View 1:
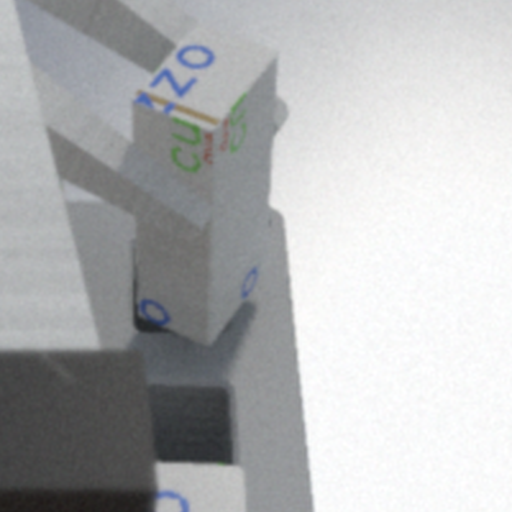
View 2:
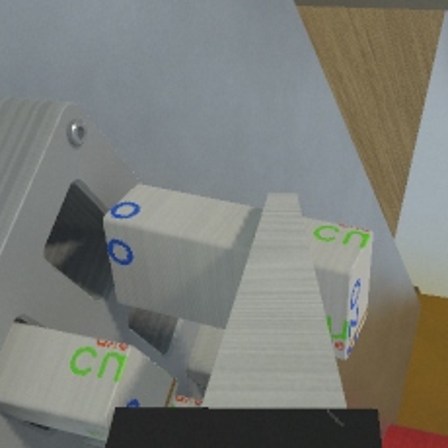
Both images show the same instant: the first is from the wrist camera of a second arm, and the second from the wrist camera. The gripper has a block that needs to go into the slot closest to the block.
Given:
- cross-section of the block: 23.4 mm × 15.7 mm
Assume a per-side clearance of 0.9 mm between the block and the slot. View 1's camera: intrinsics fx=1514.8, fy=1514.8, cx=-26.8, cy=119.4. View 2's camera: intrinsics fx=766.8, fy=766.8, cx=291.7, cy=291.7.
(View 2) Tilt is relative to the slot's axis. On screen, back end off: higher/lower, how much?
Lower, 4°
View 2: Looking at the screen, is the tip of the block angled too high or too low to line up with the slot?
Too high
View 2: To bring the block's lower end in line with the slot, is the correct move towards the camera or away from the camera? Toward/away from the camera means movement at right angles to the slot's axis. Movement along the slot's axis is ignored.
towards
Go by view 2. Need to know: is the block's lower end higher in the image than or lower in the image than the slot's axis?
higher
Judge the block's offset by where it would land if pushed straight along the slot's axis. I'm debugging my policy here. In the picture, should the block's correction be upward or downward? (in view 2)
Downward
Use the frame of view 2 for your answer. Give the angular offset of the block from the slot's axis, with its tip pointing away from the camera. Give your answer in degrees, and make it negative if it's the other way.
-3
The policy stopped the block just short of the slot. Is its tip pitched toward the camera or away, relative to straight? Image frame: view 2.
Its tip is pitched toward the camera.
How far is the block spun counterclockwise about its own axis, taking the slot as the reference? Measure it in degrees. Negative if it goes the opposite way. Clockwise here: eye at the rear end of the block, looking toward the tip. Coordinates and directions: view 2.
-31
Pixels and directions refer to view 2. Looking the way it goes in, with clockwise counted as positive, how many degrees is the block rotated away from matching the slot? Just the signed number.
+31
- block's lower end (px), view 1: (202, 290)
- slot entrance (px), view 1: (178, 283)
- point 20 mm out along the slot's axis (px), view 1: (182, 206)
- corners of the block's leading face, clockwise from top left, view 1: (197, 236), (269, 266), (209, 348), (135, 314)
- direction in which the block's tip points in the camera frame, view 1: [0.09, 0.74, 0.67]
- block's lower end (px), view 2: (127, 243)
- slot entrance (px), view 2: (90, 245)
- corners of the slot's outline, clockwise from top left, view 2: (75, 180), (129, 236), (103, 304), (44, 255)
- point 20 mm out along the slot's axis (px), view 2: (171, 257)
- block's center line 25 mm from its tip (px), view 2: (230, 267)
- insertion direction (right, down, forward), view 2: [-0.93, -0.15, 0.33]
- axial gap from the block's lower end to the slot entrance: 0.46 cm
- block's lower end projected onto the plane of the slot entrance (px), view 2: (110, 241)
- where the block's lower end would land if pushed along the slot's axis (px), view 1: (201, 307)
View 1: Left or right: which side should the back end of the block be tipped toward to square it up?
Right
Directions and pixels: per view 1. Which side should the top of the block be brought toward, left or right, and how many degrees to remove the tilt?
Right, 2°
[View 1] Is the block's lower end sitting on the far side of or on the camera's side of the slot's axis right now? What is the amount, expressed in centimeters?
camera's side, 0.61 cm
